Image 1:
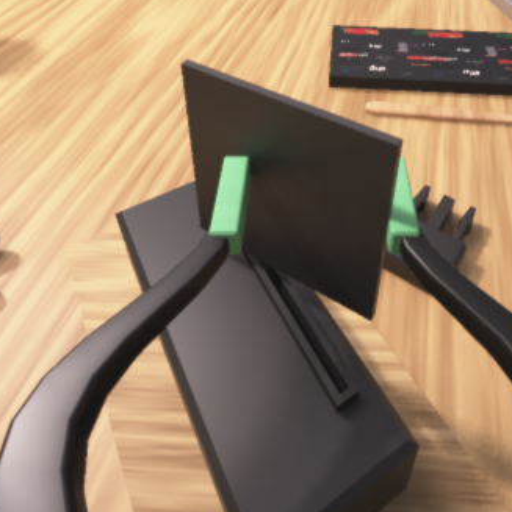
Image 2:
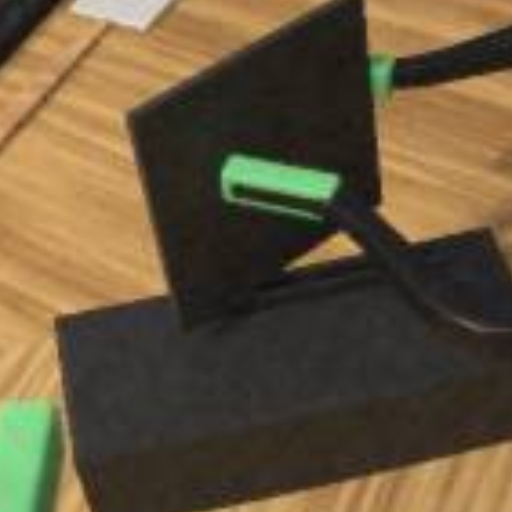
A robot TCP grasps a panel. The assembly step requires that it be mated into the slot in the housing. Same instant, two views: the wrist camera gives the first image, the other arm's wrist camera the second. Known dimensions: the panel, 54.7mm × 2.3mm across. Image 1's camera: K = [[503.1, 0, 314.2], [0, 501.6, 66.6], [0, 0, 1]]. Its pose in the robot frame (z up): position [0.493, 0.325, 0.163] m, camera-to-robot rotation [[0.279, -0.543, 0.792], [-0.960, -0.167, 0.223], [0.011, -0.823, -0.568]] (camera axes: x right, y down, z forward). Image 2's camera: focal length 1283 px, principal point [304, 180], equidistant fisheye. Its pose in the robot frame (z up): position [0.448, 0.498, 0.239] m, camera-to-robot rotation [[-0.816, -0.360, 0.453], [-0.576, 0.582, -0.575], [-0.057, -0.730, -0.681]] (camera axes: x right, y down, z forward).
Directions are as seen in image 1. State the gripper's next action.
Tilt the panel's back end 3 deg closer to the camera, pivoting on its leading end. Roll it 27 deg clockwise, as seen from its back end. Move the panel 0.0007 m right and 0.0056 m closer to the camera. Then guide it straight in.
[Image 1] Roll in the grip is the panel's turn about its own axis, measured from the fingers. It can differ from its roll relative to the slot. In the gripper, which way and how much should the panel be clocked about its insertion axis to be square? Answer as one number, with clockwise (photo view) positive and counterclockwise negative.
-31°
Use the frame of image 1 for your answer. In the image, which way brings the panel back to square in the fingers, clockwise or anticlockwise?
anticlockwise
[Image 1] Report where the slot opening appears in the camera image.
[284, 294]
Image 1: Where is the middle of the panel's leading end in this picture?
[281, 268]
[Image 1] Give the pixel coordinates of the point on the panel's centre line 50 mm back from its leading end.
[280, 120]
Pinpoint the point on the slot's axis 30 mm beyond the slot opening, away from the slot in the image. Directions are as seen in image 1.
[281, 221]
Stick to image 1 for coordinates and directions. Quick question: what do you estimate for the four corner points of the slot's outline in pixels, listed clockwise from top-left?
[236, 224], [244, 220], [349, 387], [339, 394]
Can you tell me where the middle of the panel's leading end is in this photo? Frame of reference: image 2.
[284, 265]
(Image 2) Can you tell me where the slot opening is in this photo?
[311, 277]
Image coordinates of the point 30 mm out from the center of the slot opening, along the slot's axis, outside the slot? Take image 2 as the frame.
[303, 175]
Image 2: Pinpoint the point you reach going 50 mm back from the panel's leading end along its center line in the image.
[253, 75]
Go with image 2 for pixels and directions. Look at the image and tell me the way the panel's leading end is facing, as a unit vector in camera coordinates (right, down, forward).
[0.11, 0.75, 0.65]
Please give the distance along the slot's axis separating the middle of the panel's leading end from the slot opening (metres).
0.0035 m
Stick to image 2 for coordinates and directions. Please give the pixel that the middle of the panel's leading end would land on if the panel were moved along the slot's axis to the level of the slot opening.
[285, 276]
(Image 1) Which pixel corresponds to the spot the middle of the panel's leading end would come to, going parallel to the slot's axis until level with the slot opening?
[281, 275]
